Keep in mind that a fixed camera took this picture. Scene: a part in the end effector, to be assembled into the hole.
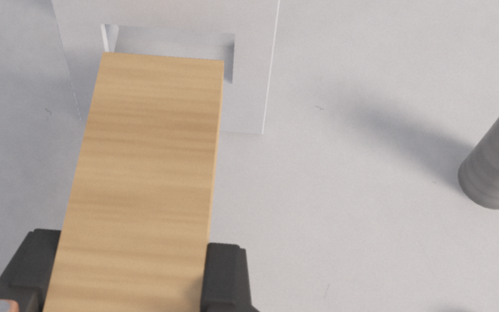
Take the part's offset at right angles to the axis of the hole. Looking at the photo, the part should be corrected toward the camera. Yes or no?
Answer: No

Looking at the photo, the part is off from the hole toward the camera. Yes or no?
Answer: Yes

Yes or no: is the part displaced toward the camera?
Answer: Yes
